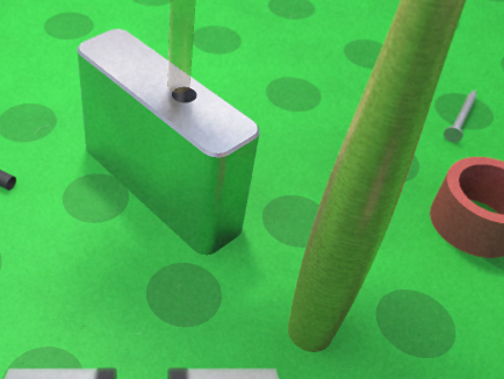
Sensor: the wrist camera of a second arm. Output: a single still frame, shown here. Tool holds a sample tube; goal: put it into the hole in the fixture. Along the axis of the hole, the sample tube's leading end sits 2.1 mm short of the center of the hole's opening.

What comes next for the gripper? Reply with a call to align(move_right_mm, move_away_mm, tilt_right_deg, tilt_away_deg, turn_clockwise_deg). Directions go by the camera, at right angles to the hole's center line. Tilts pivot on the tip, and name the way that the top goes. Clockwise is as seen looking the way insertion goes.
align(2.2, -1.9, 0, 0, 0)

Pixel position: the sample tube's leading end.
(178, 86)

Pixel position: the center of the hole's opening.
(184, 94)

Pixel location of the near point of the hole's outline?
(183, 102)

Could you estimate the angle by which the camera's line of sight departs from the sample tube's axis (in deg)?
52.2°

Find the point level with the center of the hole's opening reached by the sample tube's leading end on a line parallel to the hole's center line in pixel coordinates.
(178, 91)

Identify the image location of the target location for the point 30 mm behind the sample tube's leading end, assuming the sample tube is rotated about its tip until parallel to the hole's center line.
(182, 13)
